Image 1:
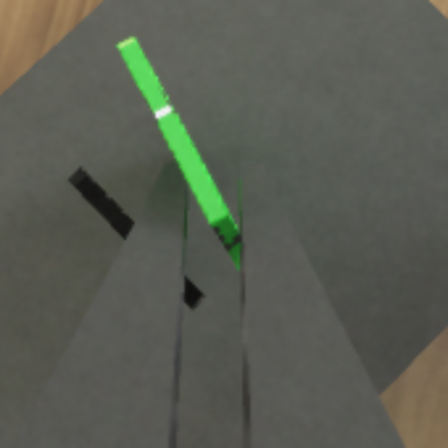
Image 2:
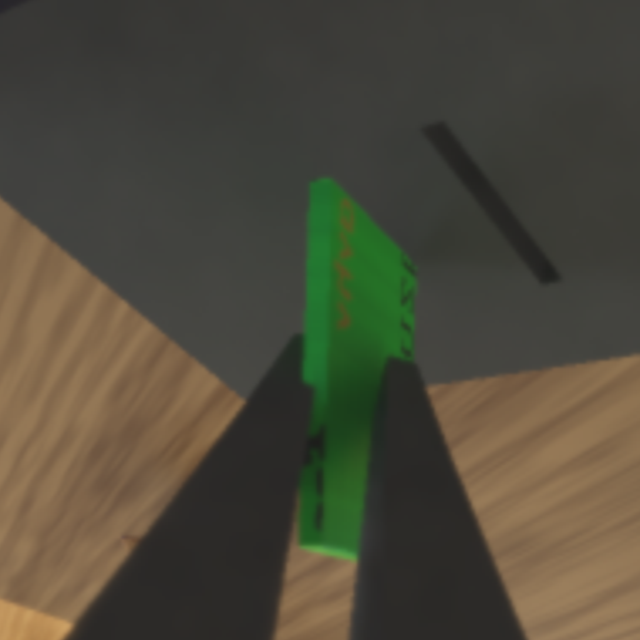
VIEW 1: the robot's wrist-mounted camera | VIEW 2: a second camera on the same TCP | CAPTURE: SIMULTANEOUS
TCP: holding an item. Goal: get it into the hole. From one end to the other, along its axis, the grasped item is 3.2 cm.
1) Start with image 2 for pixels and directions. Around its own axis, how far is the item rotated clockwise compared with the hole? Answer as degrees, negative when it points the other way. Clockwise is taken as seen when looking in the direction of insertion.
17
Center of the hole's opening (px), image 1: [136, 238]
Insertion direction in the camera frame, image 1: [-0.05, 0.13, 0.99]
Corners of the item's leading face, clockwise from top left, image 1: [178, 150], [192, 142], [272, 293], [257, 301]
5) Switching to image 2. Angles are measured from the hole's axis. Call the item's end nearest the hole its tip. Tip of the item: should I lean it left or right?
Right.
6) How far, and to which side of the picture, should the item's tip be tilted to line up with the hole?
13° to the right
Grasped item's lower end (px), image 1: [224, 219]
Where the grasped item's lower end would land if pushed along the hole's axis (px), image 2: [378, 189]
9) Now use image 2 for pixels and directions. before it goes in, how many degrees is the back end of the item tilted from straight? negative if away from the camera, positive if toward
-16°
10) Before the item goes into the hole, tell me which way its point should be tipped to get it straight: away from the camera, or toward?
Away
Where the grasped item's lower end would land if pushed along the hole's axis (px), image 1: [221, 221]
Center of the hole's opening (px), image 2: [496, 209]
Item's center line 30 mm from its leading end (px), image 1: [174, 132]
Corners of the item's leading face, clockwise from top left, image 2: [310, 179], [332, 177], [415, 264], [396, 265]
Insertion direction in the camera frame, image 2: [0.20, -0.85, 0.49]
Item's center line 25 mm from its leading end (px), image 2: [361, 483]
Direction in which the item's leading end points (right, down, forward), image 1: [0.19, 0.38, 0.91]
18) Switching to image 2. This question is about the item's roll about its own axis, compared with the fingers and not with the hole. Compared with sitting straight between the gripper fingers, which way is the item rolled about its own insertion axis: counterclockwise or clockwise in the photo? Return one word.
counterclockwise
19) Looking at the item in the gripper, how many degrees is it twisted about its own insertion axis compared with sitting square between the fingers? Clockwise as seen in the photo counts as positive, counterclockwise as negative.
-27°
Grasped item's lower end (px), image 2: [367, 225]
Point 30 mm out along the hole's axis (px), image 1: [133, 227]
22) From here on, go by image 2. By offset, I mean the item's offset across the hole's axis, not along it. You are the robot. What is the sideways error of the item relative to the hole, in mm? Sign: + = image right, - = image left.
-11.7 mm
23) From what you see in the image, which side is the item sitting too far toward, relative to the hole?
The left
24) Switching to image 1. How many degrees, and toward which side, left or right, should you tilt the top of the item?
14 degrees, right
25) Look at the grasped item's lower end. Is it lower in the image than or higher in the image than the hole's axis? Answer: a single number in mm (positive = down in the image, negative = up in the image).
-2.3
